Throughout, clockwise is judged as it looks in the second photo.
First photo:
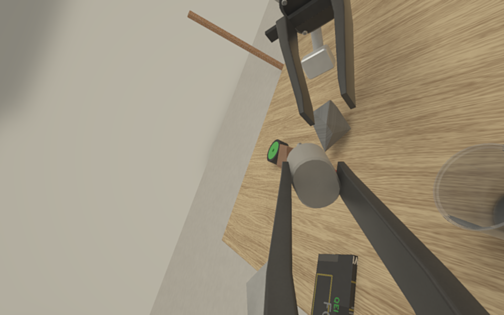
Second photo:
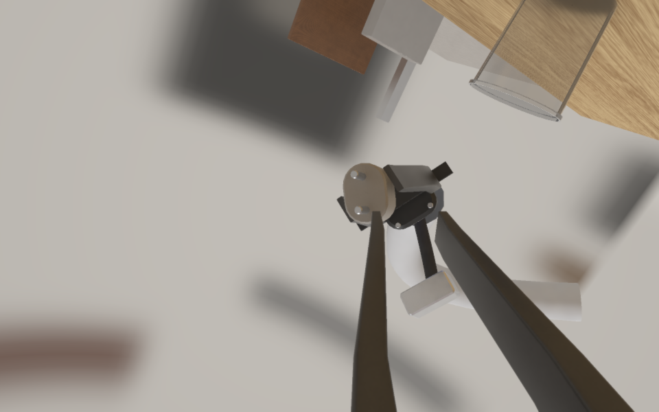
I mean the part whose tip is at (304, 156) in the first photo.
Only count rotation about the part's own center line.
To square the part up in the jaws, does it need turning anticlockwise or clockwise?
anticlockwise
